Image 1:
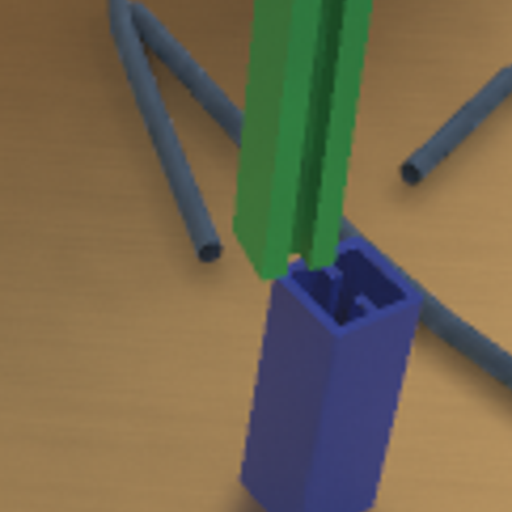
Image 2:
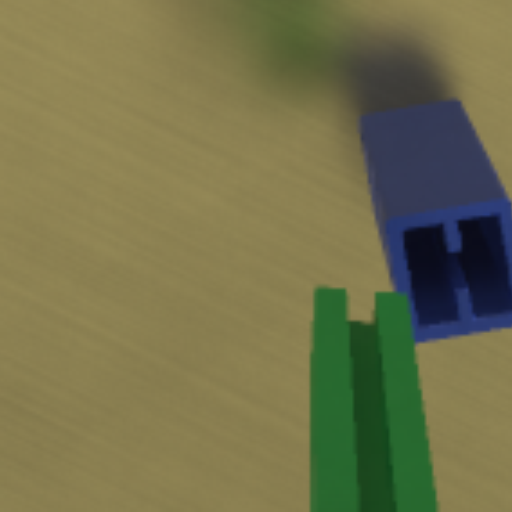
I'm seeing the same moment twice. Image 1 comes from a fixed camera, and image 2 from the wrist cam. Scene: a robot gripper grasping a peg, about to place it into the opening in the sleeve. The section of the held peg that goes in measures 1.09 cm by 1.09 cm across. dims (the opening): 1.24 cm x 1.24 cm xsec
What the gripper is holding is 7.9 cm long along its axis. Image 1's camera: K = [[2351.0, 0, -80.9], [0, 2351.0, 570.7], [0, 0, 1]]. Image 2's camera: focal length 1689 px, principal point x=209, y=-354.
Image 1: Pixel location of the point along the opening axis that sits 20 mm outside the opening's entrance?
x=369, y=179
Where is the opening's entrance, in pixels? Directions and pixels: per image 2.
x=458, y=271
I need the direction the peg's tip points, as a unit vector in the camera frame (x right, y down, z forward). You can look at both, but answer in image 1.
[0.03, 0.62, 0.78]
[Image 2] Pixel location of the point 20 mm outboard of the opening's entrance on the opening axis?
x=482, y=338
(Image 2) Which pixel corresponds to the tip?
x=358, y=335
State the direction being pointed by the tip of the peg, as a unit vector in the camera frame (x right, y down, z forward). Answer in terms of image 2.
[0.06, -0.02, 1.00]
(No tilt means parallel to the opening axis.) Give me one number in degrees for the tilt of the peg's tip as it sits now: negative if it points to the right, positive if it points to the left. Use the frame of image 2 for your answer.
-3°
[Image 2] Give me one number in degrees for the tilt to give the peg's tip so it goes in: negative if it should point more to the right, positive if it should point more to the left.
+3°
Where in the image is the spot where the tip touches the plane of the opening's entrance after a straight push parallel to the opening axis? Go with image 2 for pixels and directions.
x=349, y=290
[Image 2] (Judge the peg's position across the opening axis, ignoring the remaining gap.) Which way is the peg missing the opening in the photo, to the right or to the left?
It's missing it to the left.
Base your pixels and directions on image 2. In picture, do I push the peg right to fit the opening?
Yes
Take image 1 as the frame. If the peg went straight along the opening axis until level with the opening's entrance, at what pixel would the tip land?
x=271, y=317
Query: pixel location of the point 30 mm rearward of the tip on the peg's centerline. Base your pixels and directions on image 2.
x=367, y=464
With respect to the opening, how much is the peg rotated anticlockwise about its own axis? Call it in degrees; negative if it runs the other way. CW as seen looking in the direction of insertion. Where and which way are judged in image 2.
-13
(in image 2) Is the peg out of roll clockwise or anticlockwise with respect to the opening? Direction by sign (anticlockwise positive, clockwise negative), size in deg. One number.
-13
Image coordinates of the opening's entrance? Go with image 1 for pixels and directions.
x=348, y=285
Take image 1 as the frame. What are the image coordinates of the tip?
x=283, y=247
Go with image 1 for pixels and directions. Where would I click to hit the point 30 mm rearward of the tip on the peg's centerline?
x=303, y=78
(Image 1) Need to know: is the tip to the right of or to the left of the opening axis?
Left
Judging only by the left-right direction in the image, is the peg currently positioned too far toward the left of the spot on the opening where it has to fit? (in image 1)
Yes
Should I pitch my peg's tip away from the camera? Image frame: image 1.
No.
